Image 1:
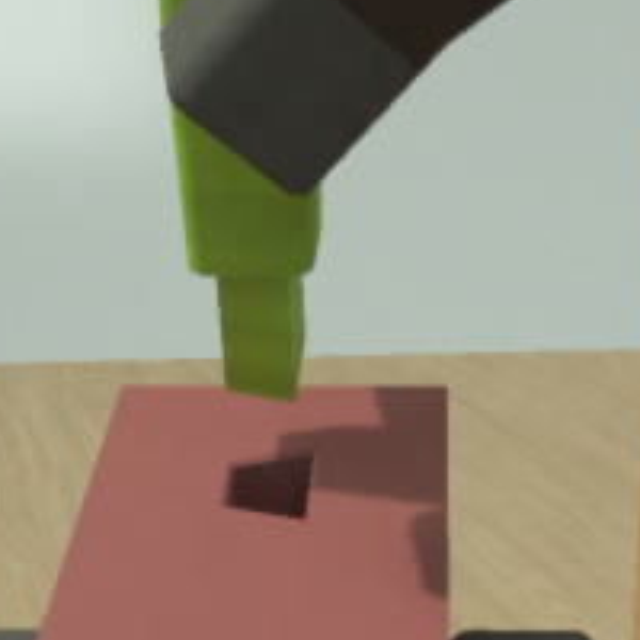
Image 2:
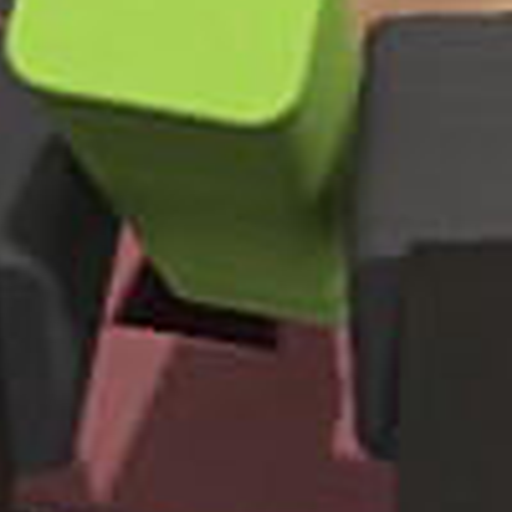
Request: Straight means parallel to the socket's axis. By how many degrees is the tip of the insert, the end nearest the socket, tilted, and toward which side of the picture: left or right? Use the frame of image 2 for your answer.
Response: 5° to the right
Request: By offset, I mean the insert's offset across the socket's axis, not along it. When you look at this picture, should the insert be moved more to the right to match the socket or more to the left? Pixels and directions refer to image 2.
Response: left
